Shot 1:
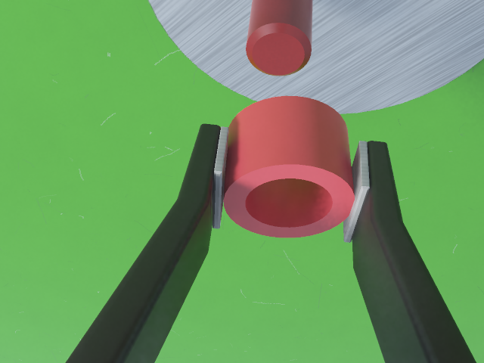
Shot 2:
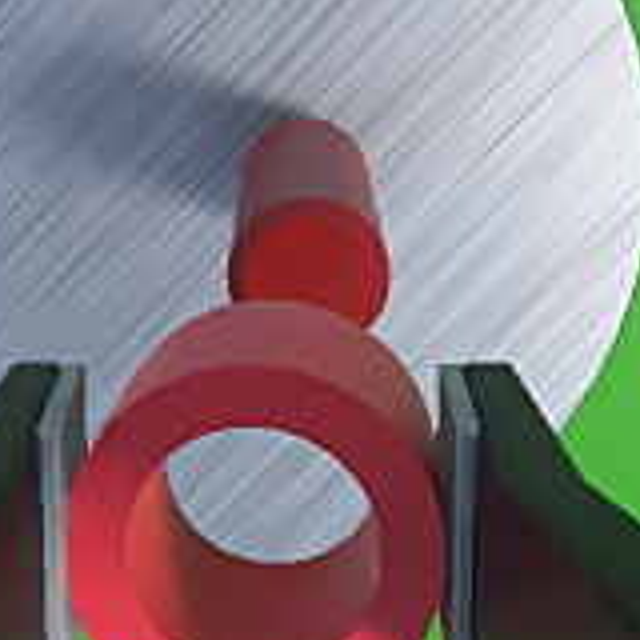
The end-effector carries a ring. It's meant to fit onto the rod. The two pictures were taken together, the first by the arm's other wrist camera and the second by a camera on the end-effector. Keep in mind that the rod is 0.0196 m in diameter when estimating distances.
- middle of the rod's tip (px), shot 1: [278, 54]
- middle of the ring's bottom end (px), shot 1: [287, 137]
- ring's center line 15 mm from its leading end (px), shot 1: [288, 185]
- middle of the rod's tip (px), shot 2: [308, 282]
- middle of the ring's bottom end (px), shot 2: [273, 458]
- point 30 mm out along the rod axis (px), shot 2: [312, 376]
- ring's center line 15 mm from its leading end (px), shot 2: [258, 525]
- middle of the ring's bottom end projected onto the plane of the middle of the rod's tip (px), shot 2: [277, 319]
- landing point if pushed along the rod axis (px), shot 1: [292, 43]

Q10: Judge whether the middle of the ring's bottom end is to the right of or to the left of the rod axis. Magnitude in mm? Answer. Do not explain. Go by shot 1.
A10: 4.0 mm right

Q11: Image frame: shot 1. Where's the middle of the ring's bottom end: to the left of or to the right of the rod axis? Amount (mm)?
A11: 4.0 mm right

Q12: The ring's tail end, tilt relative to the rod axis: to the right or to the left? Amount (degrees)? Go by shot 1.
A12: 4 deg right

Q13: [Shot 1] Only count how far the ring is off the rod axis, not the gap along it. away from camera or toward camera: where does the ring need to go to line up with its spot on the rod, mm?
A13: away from camera, 4.5 mm

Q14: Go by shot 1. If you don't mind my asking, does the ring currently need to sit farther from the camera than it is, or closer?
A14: farther

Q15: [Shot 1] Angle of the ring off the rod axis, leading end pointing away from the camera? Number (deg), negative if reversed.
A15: -4

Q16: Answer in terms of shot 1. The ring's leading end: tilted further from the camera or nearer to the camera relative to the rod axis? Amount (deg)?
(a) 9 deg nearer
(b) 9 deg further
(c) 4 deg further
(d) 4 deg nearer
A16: d
